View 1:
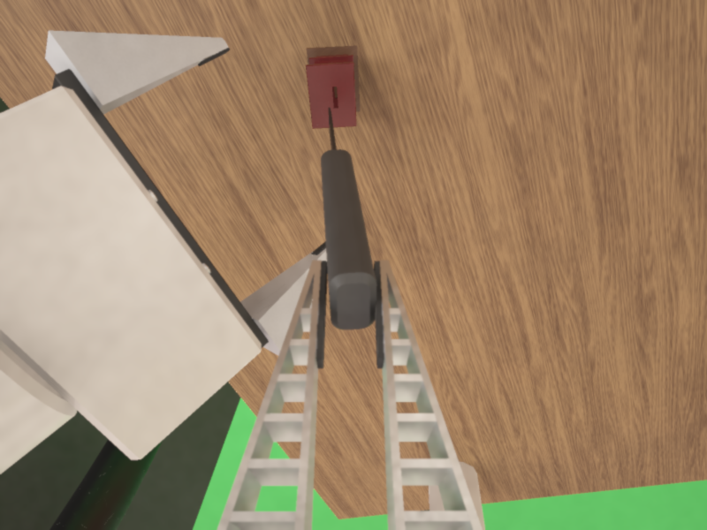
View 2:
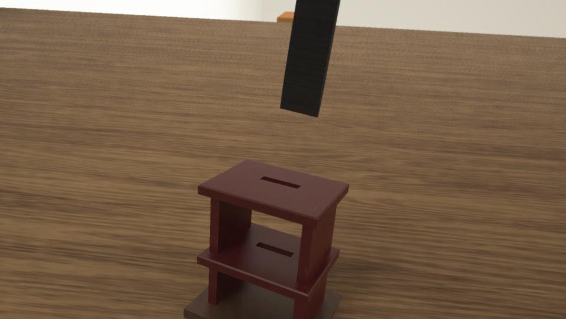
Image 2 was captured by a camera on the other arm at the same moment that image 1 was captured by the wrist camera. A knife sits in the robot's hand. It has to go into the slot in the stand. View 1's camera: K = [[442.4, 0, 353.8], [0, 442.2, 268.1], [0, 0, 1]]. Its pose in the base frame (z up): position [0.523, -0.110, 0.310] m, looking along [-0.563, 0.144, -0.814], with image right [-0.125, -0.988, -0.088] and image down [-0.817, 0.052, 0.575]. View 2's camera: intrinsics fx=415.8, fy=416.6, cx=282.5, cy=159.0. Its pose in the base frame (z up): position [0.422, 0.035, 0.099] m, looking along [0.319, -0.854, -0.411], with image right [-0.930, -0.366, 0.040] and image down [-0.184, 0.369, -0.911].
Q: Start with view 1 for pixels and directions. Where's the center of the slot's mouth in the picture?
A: [335, 97]
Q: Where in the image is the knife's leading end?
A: [329, 117]
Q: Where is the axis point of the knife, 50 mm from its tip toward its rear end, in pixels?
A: [334, 153]
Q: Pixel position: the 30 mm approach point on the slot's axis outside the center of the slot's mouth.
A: [333, 112]
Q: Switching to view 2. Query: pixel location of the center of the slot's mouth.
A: [280, 182]
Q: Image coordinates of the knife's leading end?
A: [298, 112]
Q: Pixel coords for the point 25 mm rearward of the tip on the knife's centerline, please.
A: [315, 14]
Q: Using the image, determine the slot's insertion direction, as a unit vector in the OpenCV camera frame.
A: [-0.08, 0.94, 0.33]
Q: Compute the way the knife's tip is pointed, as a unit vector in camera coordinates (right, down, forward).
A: [-0.16, 0.95, 0.28]
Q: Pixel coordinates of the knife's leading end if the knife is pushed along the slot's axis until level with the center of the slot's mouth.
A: [291, 189]
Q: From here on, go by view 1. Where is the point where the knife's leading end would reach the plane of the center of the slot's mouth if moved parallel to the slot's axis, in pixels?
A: [331, 106]
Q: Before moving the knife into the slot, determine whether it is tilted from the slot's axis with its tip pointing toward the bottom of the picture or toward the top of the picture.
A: Up
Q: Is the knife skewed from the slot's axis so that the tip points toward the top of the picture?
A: Yes
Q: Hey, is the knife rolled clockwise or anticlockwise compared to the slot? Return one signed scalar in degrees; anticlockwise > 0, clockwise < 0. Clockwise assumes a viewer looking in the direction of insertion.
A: -3
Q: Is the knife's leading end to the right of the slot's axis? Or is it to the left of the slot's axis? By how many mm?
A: Left, 2.6 mm
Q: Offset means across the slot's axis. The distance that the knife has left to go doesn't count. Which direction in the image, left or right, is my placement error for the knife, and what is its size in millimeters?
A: Left, 2.6 mm
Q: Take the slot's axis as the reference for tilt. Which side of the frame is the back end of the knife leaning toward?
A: Right
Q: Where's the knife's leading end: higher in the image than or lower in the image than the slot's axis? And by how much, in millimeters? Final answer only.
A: Lower, 5.0 mm
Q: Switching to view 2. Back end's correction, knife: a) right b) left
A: b
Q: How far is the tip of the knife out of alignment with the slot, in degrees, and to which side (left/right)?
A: 4 degrees, left
